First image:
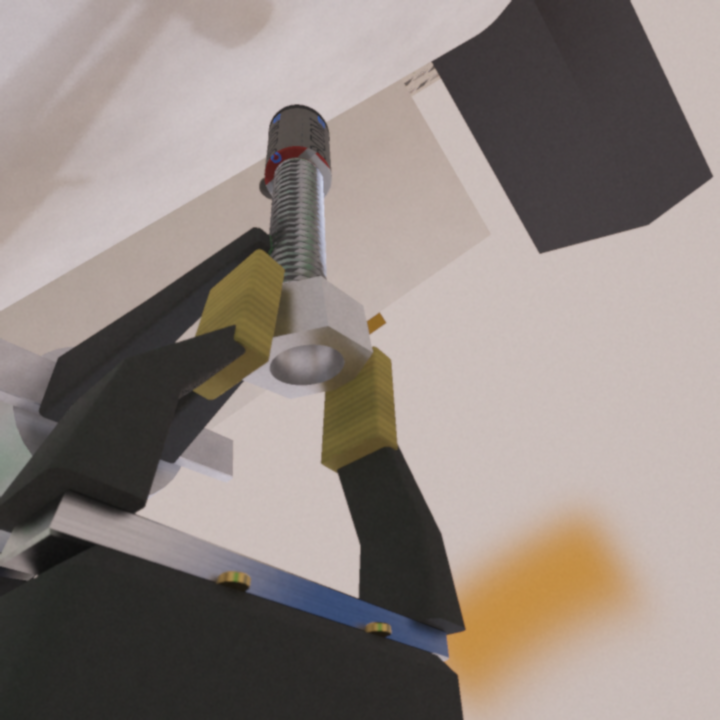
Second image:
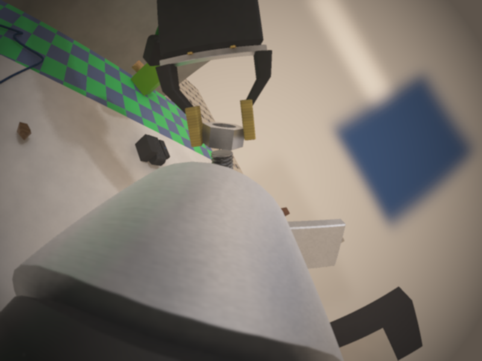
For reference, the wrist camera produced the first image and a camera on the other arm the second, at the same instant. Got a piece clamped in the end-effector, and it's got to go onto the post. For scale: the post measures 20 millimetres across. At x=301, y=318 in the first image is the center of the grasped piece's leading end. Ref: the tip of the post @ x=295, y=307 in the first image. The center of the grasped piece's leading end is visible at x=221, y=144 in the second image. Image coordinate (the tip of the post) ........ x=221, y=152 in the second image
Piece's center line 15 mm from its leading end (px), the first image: x=306, y=360
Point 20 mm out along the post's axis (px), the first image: x=294, y=357
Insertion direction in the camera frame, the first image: [-0.07, -0.77, 0.63]
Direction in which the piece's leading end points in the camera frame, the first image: [-0.15, -0.83, 0.53]
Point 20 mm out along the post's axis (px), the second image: x=221, y=129
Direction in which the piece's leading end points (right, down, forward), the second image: [-0.14, 0.90, 0.41]
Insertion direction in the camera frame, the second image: [0.00, 0.91, 0.41]
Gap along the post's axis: 0.0065 m
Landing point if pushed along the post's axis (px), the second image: x=222, y=151
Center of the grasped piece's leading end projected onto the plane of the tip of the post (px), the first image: x=302, y=302
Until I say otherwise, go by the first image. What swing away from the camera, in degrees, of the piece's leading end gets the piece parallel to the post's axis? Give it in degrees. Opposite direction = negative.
6
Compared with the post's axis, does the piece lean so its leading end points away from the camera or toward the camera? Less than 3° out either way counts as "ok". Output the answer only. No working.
Toward
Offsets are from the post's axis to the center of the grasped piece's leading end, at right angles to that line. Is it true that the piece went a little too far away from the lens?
No
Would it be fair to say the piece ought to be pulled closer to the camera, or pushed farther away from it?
pushed
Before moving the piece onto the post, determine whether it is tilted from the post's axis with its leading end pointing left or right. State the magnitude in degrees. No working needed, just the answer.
Left, 6°
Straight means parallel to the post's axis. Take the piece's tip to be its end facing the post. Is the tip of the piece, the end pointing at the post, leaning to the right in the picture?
No
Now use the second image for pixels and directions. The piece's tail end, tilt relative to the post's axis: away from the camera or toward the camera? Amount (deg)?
Toward, 1°
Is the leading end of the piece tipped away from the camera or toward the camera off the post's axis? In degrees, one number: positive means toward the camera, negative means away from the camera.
-1
